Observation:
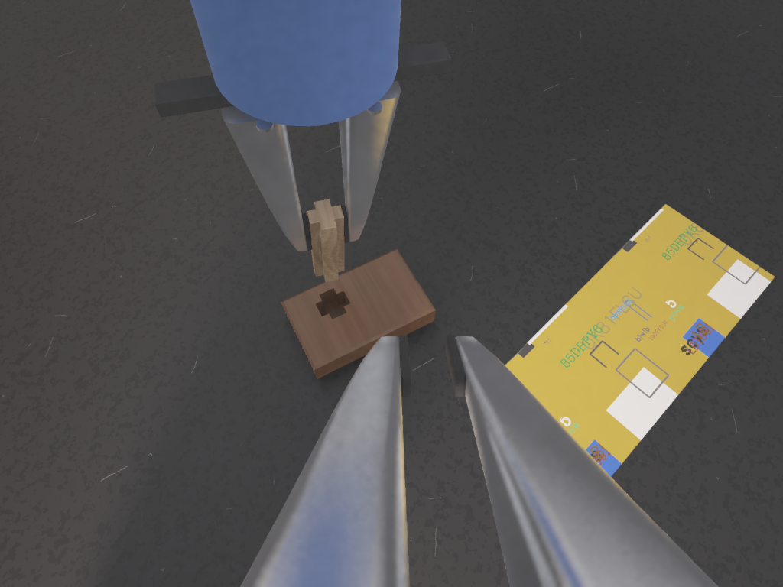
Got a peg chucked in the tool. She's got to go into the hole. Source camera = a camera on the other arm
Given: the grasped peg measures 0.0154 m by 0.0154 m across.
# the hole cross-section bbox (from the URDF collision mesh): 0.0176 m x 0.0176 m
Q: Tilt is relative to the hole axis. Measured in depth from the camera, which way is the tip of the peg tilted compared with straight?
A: Away from the camera
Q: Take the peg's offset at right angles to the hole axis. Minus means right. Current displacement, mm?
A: -2.4 mm
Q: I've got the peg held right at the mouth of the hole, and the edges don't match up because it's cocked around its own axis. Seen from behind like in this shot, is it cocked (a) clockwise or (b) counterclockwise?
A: a
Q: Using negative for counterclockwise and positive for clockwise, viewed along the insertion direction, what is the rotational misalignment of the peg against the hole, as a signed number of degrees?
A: +13°
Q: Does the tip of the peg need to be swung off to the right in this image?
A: Yes.
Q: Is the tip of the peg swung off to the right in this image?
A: No.
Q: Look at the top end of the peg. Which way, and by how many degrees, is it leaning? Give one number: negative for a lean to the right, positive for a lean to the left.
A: -5°
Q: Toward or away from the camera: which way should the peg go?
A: Toward the camera
